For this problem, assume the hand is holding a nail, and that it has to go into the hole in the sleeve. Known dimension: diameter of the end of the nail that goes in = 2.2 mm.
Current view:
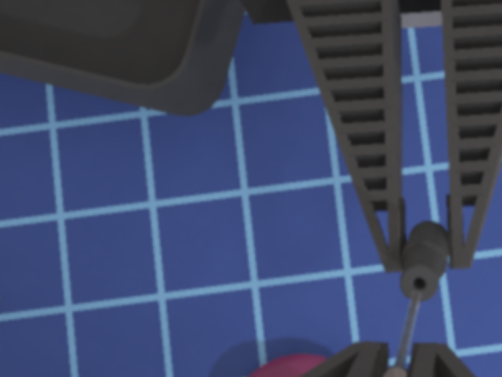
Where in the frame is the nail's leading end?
[417, 289]
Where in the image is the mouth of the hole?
[418, 284]
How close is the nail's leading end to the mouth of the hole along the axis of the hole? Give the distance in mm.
4.3 mm
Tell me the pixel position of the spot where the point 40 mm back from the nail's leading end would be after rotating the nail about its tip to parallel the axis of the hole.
[400, 361]
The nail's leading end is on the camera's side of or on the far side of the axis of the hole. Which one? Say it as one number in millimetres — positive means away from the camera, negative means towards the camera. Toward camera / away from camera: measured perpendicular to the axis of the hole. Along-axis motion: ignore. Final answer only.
0.0
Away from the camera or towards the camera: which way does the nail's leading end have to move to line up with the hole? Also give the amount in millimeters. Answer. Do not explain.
0.0 mm
